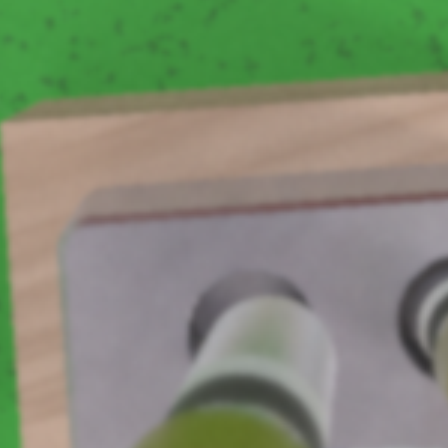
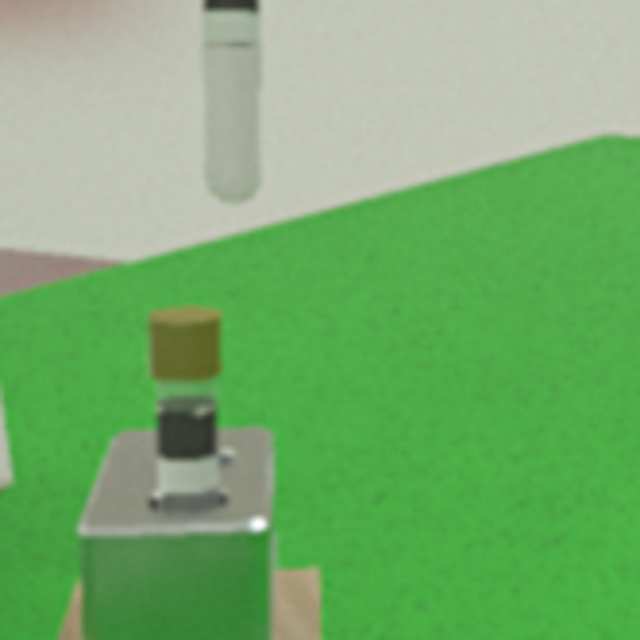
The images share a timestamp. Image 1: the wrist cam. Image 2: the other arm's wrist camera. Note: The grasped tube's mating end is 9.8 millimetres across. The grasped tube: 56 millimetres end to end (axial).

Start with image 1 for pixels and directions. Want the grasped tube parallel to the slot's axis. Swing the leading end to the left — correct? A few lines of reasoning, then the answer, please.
Leading end at [273, 350]
30 mm back along its center line: [244, 444]
If it were straight, that would be at [294, 443]
The difference has a component of 50.1 px to the left
At about 16.61 px/mm, that's 50.1 / 16.61 = 3.0 mm
Its back end leans asin(3.0 / 30) = 6° that way, so its leading end points to the right
=> Yes
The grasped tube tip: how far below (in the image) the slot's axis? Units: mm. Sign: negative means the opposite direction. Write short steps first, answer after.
Leading end at [273, 350], slot at [252, 335]
Gap along the axis ≈ 46.5 mm
Pushed straight in, it lands at [254, 266]
Its miss has a component of 69.6 px toward the top of the picture
Scale that way ≈ 9.76 px/mm
Offset = 69.6 / 9.76 = 7.1 mm
=> -7.1
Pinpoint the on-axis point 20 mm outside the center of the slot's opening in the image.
[259, 374]
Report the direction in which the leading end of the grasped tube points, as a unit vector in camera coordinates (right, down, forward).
[0.09, 0.00, 1.00]
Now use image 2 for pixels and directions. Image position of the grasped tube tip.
[233, 203]
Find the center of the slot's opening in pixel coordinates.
[196, 459]
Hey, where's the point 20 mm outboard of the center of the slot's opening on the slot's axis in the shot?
[194, 350]
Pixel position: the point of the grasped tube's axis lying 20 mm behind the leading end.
[232, 88]
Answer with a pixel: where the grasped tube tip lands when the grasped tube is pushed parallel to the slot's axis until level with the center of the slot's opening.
[237, 459]
